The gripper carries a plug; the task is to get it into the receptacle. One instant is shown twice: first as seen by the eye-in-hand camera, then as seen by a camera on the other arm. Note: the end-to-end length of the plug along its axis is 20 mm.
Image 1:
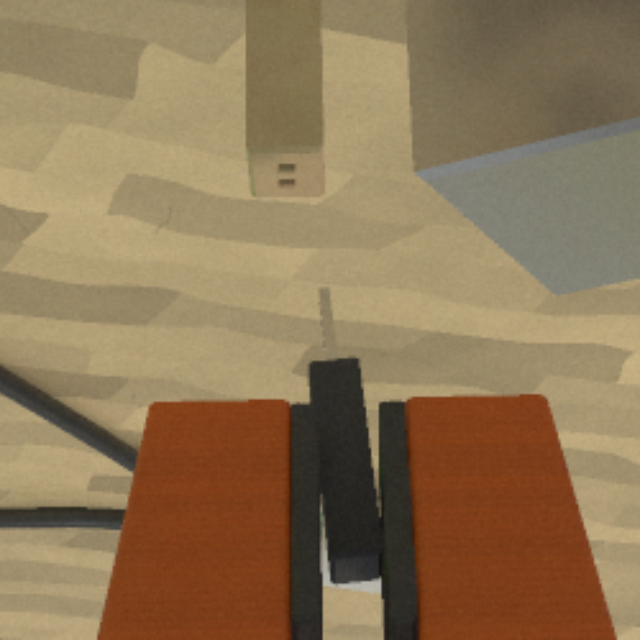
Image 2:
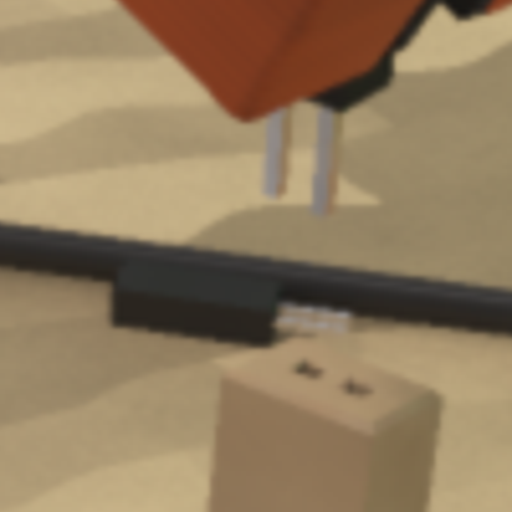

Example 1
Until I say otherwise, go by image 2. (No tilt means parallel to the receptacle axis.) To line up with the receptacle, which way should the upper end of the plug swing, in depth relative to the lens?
Away from the lens
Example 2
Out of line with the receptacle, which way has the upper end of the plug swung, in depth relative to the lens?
Toward the lens
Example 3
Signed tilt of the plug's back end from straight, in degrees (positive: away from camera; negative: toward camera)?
-5°
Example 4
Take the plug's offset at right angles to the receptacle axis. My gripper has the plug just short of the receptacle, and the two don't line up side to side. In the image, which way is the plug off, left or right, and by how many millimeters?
Left, 2.4 mm
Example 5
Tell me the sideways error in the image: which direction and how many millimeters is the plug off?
Left, 2.4 mm
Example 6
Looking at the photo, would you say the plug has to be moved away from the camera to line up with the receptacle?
Yes
